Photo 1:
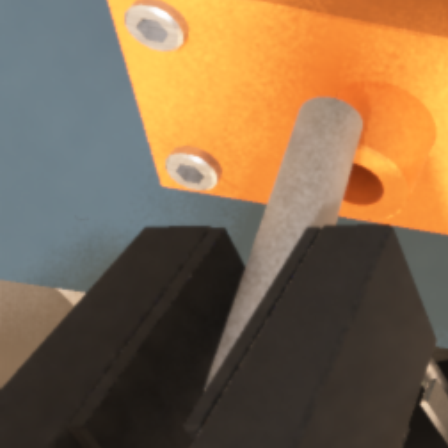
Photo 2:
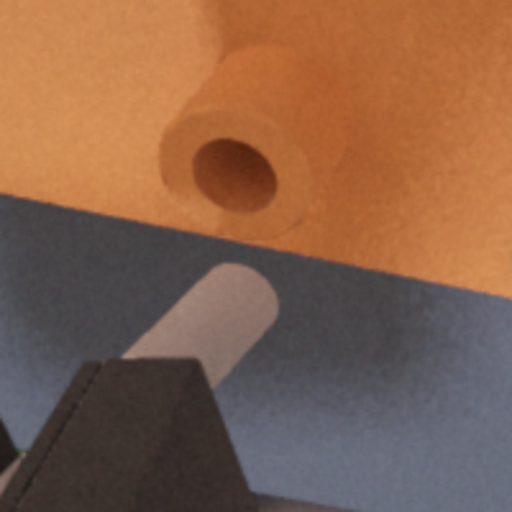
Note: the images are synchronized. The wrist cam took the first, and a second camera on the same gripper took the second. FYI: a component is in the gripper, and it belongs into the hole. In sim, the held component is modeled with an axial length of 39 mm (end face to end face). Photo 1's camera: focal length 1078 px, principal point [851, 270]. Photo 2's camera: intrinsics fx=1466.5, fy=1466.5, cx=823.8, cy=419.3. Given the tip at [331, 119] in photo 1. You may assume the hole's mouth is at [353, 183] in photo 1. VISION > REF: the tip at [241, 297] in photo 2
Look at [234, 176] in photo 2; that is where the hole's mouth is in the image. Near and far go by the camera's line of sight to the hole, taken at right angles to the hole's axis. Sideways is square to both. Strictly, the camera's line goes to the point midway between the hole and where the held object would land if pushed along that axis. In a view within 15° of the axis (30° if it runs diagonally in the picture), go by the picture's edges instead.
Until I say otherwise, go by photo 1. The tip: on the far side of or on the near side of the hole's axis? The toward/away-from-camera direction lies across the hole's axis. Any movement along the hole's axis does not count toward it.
Near side

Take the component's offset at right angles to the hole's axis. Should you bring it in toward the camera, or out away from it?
Out away from it

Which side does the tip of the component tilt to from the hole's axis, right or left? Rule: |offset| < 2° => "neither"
Left

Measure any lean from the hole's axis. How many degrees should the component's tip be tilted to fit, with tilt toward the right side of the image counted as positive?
8°
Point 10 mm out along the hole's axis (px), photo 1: [324, 242]
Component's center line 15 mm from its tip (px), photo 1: [301, 215]
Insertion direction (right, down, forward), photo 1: [0.01, -0.71, 0.70]
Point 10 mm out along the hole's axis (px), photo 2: [190, 237]
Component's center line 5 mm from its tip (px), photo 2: [213, 327]
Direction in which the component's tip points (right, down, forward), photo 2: [0.14, -0.56, 0.82]
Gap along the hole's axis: 1.5 mm
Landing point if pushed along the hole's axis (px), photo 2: [247, 288]
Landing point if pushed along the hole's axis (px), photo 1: [335, 111]

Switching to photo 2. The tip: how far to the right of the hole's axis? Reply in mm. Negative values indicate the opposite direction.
5.6

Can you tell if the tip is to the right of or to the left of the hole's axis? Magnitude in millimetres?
Right, 5.6 mm
